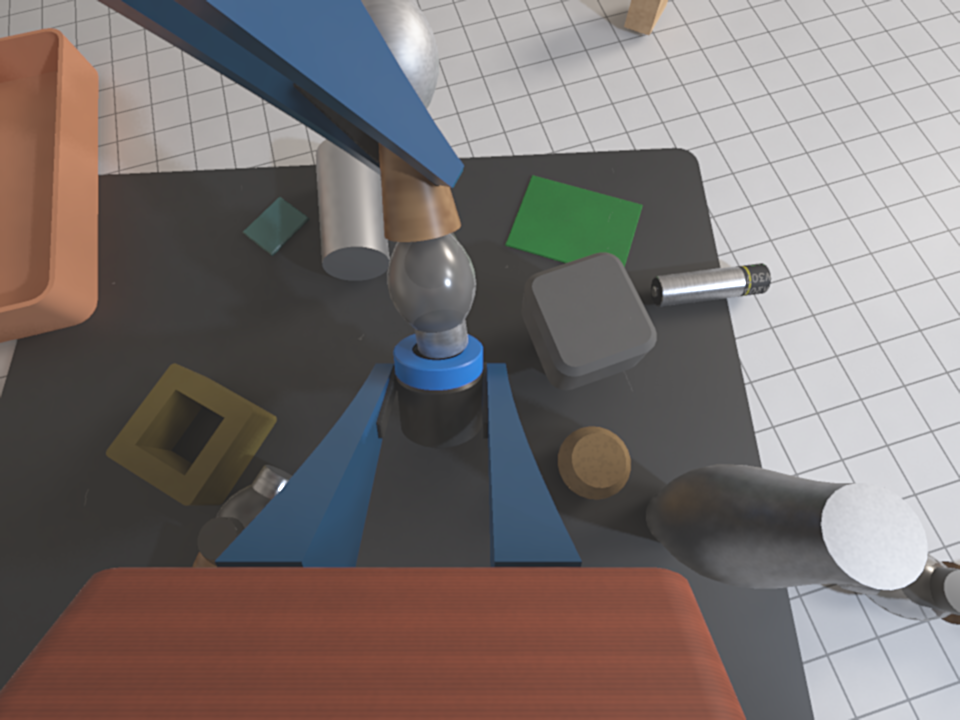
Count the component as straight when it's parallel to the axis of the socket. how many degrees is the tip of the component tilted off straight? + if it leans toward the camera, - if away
-2°
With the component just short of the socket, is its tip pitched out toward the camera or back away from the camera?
Back away from the camera
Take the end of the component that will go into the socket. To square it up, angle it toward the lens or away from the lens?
Toward the lens
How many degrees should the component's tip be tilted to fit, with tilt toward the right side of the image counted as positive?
-7°
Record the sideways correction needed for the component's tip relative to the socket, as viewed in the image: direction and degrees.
Left, 7°
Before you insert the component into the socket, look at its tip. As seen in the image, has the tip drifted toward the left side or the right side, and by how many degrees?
The right side, 7 degrees
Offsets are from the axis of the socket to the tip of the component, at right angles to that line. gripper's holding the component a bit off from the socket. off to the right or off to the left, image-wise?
to the right
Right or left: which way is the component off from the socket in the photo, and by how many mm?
Right, 1.7 mm
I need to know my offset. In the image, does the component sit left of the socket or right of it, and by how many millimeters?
Right of it, 1.7 mm
